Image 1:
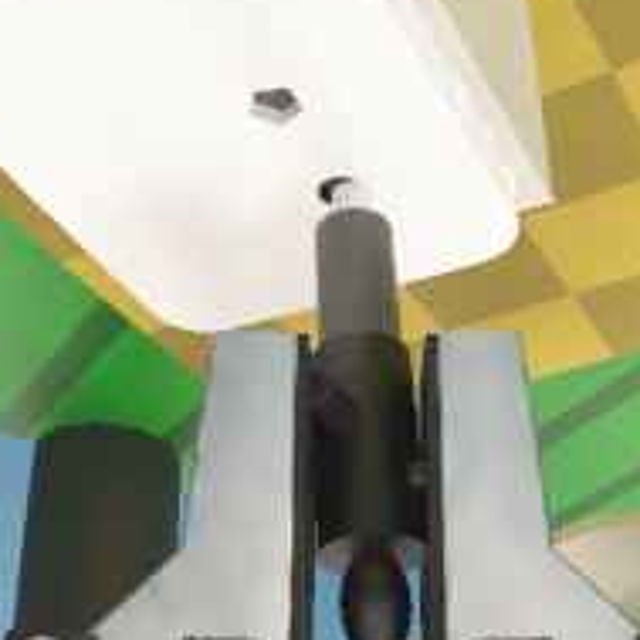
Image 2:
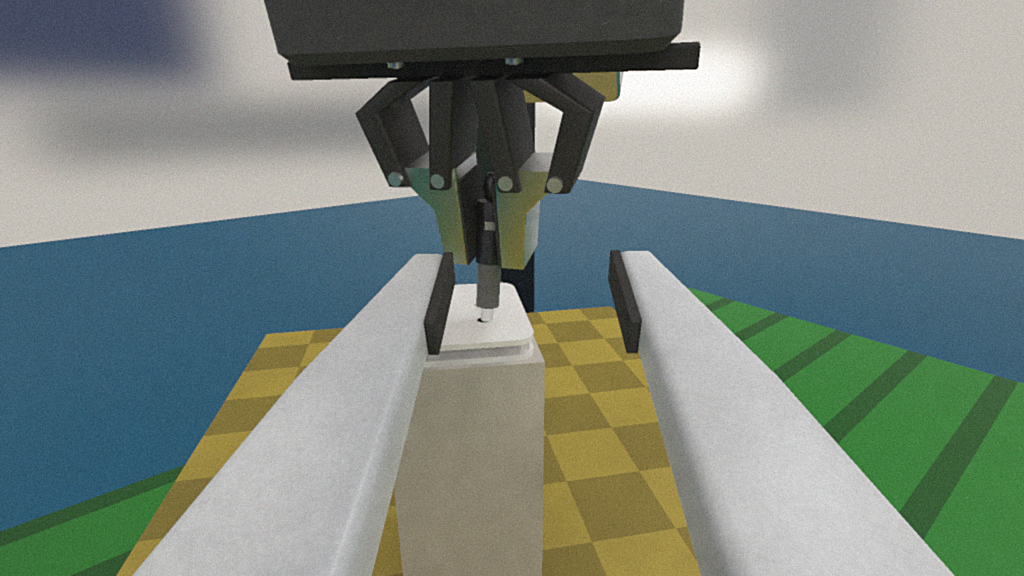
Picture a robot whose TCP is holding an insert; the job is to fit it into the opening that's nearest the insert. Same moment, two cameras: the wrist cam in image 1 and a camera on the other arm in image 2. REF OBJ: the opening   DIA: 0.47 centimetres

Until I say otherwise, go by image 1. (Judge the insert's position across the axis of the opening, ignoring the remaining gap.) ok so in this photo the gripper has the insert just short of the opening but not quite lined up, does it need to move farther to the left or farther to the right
farther to the left
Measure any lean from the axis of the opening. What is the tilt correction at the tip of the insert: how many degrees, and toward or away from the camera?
3° toward the camera
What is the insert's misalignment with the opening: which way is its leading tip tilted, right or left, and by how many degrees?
Left, 3 degrees
